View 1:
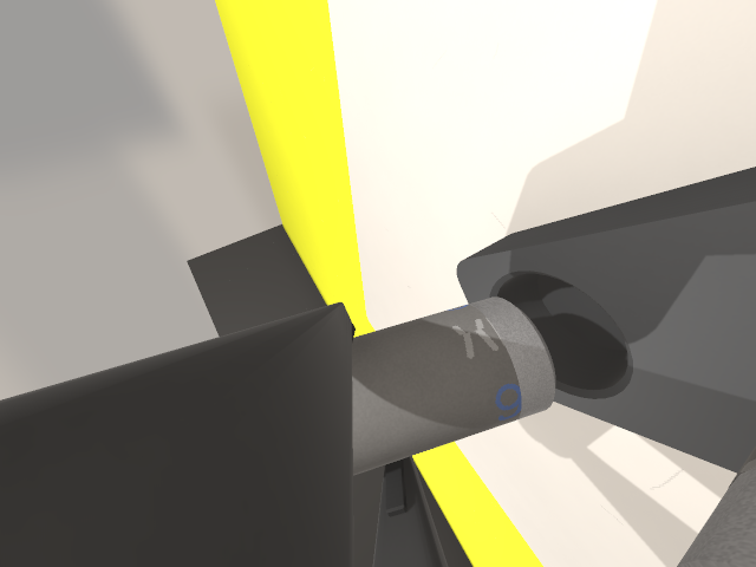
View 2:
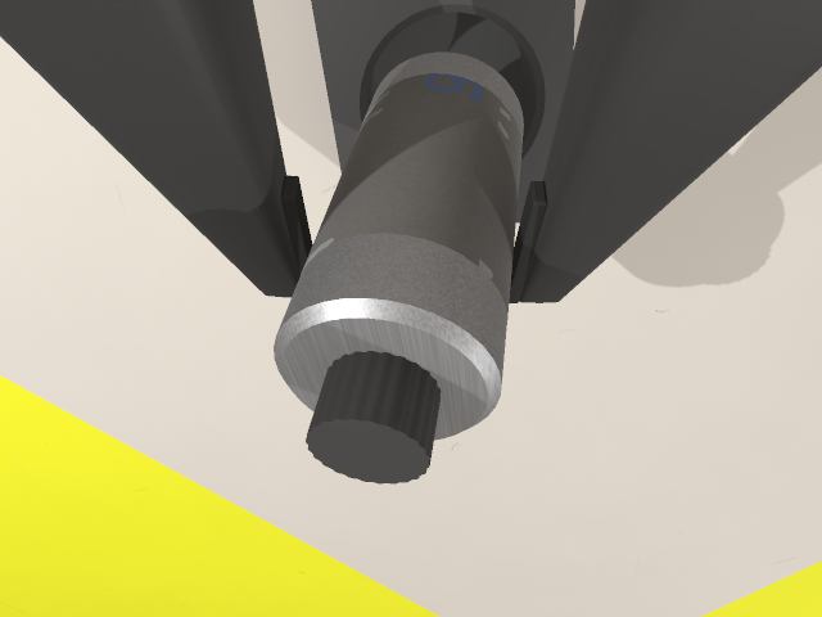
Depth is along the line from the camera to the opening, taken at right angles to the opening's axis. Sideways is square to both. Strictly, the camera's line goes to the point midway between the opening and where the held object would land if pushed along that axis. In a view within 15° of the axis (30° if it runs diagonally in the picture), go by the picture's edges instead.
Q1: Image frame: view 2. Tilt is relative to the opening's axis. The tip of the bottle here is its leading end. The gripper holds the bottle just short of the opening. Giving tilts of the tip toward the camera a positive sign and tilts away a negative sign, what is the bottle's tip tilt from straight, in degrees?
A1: +13°
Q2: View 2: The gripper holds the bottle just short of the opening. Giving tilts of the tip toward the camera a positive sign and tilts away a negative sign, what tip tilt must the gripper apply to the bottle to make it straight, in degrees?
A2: -13°
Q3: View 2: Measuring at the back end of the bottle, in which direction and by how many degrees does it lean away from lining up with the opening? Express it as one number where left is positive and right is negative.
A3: +11°
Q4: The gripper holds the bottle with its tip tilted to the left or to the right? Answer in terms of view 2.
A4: The tip is tilted to the right.
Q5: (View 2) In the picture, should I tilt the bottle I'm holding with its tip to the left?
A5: Yes
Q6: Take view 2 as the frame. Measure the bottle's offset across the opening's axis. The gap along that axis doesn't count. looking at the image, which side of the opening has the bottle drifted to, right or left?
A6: left
